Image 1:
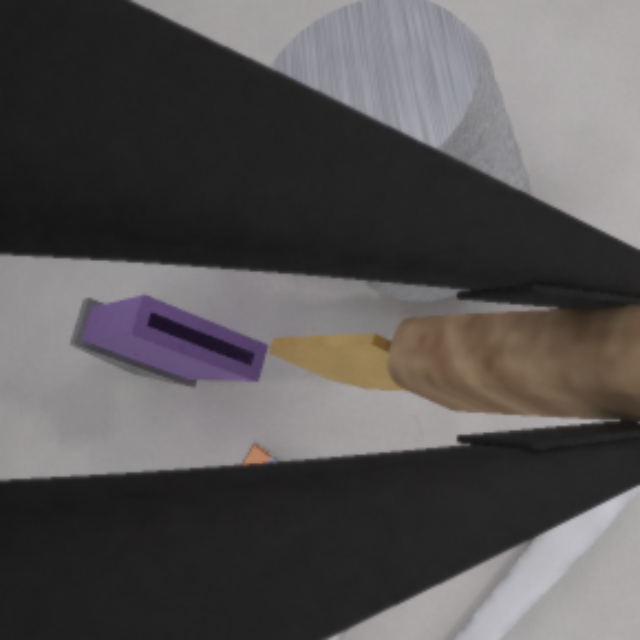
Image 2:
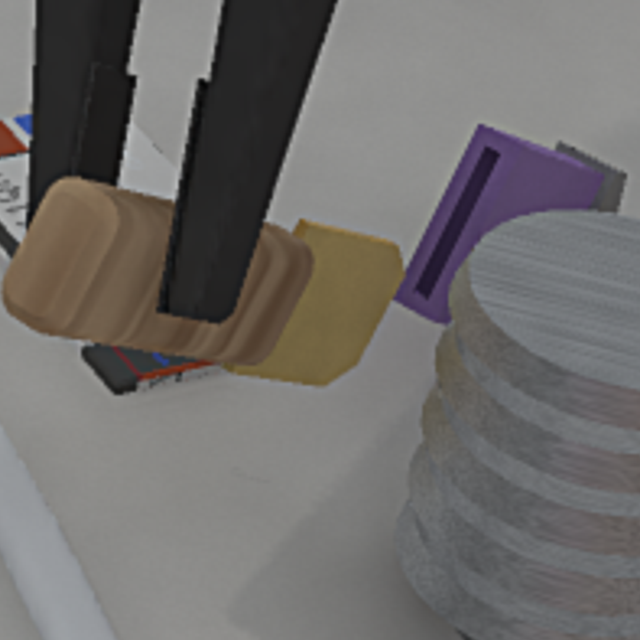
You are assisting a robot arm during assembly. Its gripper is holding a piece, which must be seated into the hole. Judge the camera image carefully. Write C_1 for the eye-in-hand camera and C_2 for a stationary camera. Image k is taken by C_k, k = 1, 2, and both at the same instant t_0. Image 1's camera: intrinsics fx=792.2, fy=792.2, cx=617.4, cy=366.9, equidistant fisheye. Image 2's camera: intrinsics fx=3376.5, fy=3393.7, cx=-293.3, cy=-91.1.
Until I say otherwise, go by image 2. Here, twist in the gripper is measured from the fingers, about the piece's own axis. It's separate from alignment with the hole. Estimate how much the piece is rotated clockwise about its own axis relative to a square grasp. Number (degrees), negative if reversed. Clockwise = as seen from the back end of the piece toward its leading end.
20
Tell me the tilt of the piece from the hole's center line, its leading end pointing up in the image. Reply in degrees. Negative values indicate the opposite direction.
1
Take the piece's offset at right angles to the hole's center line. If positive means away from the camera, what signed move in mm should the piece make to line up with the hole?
-3.5 mm
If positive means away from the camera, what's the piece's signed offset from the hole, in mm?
+3.5 mm
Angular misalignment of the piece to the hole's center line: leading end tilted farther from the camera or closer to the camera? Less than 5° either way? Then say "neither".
neither
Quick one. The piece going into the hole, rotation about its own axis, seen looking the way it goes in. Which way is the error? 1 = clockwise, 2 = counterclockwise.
1
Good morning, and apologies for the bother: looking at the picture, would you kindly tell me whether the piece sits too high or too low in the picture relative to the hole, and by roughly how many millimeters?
Too low, by 16.8 mm
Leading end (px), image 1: x=299, y=364
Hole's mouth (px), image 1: x=202, y=339
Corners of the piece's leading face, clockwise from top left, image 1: x=269, y=348, x=329, y=375, x=328, y=379, x=268, y=353
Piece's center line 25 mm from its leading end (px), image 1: x=376, y=365
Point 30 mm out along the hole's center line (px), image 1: x=276, y=334
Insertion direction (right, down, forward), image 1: [-0.82, 0.00, 0.58]
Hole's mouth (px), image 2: x=457, y=222
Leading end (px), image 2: x=379, y=318
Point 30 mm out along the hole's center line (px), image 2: x=376, y=198
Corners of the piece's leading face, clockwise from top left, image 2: x=400, y=271, x=405, y=274, x=357, y=364, x=352, y=361
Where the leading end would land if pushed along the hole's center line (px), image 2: x=408, y=325
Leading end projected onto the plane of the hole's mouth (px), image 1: x=272, y=364
